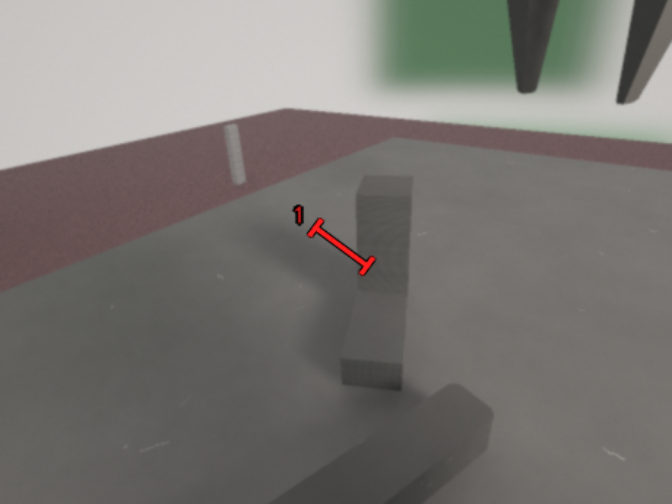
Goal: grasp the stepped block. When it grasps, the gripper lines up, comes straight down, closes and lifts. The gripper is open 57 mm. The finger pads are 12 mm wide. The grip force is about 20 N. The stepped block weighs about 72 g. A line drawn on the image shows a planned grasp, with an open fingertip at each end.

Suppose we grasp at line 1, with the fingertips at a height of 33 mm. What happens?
A finger hits the stepped block on the way in.
